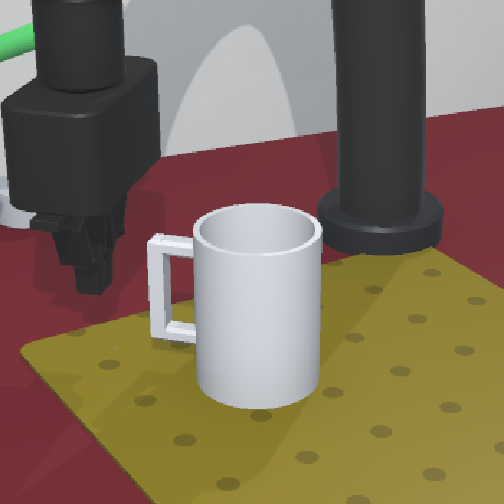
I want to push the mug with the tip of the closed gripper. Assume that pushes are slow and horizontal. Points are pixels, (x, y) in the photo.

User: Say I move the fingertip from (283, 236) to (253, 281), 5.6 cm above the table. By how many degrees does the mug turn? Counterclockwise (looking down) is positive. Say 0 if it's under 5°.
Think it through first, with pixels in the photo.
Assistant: In the photo, it goes mostly down.
The center of mass is at (247, 312). Projected to the push's height, it's at (246, 289).
The push's line passes through the center of mass.
Pushing down, through the center of mass, slides it with almost no turn.
Answer: 0
